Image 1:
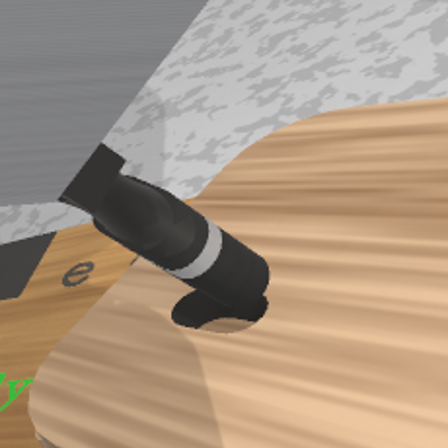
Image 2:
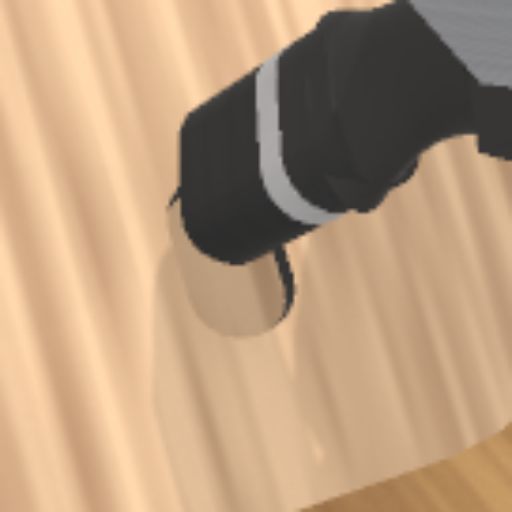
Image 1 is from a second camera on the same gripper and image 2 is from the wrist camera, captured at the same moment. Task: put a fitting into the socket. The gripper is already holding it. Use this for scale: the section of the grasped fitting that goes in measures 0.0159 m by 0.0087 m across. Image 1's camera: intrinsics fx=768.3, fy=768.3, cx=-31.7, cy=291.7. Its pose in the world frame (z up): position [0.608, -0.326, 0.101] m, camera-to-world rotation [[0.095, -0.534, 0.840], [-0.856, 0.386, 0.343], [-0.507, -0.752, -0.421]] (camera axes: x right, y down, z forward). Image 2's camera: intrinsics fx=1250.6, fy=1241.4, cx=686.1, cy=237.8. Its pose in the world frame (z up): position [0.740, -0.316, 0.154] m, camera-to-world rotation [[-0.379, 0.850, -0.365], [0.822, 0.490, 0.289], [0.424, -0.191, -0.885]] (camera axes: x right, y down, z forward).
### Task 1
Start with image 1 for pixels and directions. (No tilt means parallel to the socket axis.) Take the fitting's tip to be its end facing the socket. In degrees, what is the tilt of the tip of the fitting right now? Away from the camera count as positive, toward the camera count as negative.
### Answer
+20°
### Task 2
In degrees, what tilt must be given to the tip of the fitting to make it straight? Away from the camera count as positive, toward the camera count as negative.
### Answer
-20°
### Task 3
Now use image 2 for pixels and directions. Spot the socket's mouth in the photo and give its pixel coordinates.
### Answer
(232, 253)
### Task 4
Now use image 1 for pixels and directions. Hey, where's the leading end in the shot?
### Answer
(227, 273)
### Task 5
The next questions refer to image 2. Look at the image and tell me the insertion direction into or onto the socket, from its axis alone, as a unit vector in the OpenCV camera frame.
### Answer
[-0.42, 0.19, 0.89]
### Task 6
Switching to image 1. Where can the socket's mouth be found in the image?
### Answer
(217, 308)
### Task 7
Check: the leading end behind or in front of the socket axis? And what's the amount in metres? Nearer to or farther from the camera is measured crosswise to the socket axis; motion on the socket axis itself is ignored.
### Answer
0.004 m in front
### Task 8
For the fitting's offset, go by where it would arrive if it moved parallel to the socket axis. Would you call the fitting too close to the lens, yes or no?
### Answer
Yes
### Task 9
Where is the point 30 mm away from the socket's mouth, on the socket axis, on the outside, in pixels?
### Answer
(140, 153)
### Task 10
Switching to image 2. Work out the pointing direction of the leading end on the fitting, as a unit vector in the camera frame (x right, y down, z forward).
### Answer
[-0.77, 0.31, 0.56]
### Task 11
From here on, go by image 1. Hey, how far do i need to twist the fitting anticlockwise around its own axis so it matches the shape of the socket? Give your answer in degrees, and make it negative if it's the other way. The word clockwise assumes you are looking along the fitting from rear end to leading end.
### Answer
16
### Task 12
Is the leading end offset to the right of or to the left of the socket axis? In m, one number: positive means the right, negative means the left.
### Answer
0.004
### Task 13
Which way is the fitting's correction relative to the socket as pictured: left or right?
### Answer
Left
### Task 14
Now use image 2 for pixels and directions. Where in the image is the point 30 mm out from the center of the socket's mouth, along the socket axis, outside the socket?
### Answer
(272, 183)
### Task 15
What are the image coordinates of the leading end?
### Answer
(221, 186)
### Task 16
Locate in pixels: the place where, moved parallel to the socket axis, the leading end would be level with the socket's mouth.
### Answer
(213, 204)
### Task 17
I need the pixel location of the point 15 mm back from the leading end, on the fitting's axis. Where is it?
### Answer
(319, 128)
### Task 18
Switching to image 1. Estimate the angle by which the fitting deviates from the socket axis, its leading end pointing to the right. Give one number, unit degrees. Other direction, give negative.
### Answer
20
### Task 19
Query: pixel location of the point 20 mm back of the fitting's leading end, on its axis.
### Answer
(143, 219)
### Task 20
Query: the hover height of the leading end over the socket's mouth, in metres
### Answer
0.008
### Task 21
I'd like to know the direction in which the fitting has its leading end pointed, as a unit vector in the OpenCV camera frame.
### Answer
[0.75, 0.35, 0.56]
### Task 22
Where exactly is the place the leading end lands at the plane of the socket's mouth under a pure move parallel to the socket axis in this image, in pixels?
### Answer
(245, 311)
